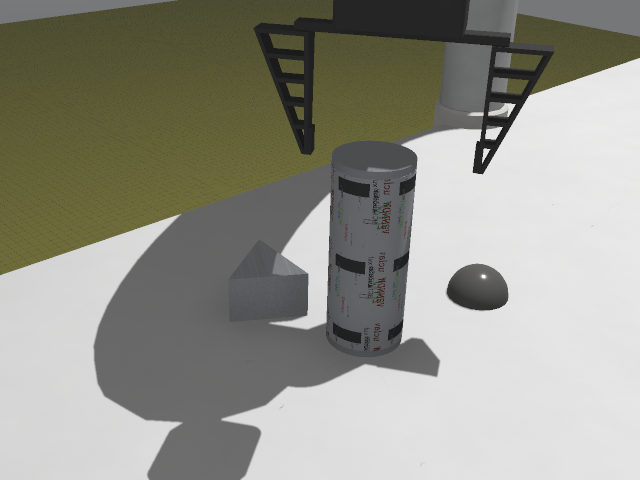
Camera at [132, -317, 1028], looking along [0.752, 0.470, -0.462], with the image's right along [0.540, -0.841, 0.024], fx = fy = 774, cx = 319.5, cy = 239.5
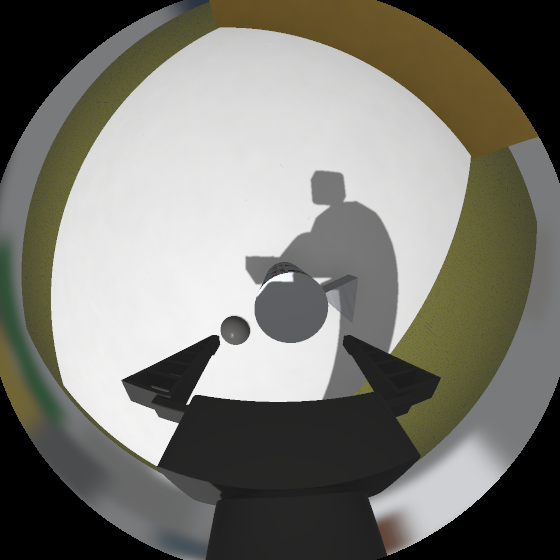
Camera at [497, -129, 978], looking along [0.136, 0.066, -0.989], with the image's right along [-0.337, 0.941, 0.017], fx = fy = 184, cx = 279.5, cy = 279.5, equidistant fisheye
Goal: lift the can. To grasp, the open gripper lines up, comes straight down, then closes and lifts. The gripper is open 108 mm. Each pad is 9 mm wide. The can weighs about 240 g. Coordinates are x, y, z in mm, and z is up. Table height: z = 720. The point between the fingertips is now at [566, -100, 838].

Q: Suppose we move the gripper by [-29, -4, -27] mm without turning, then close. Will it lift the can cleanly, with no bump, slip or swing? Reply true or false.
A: true

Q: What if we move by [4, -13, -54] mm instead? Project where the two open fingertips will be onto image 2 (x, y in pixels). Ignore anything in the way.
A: [222, 318] and [316, 319]

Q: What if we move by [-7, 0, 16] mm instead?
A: [216, 341] and [353, 341]

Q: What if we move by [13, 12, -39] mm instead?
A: [237, 337] and [335, 336]
